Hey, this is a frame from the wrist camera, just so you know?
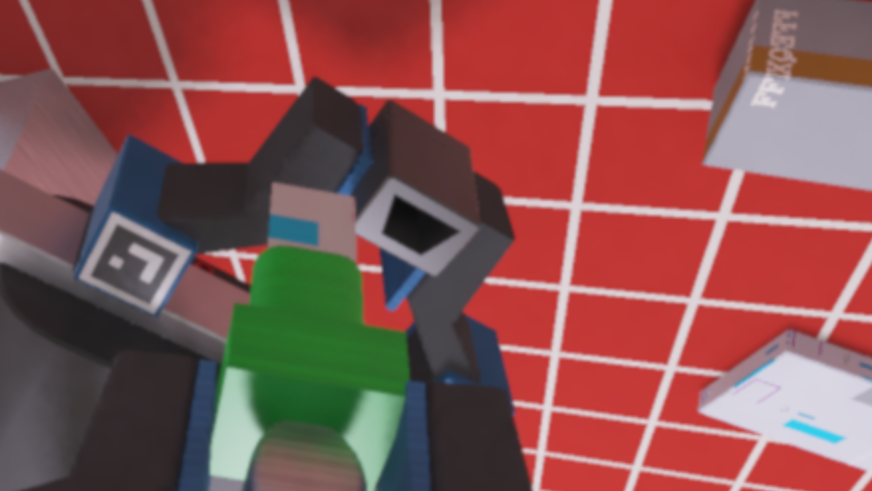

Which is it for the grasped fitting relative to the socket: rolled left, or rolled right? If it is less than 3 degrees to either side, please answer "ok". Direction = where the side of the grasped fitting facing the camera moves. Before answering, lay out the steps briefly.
Across its tip, its midline runs from x=272, y=201 to x=345, y=214
Matched to the socket, that would run from x=276, y=190 to x=340, y=225
So it's rolled about 20° left
=> Left

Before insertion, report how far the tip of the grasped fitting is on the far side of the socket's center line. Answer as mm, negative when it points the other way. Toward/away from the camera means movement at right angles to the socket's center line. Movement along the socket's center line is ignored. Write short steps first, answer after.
Tip at x=308, y=208, socket at x=414, y=229
Gap along the axis ≈ 6.7 mm
Pushed straight in, it lands at x=310, y=183
Its miss has a component of 49.9 px toward the camera
Scale that way ≈ 5.52 px/mm
Offset = 49.9 / 5.52 = 9.0 mm
=> -9.0

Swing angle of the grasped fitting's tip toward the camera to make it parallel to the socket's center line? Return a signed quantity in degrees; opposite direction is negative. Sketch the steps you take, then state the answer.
If it were straight, the grasped fitting would be seen about 33° from end-on
It's seen about 32° from end-on
Its tail end leans 33 - 32 = 1° toward the camera, so its tip points away from the camera
=> 1

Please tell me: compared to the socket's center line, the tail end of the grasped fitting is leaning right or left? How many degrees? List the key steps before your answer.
Tip at x=308, y=208
50 mm back along its center line: x=302, y=440
If it were straight, that would be at x=293, y=447
The difference has a component of 10.0 px right
At about 8.41 px/mm, that's 10.0 / 8.41 = 1.2 mm
Its tail end leans asin(1.2 / 50) = 1° that way, so its tip points left
=> Right, 1 degree
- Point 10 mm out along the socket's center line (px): x=416, y=266
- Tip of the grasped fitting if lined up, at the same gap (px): x=415, y=254
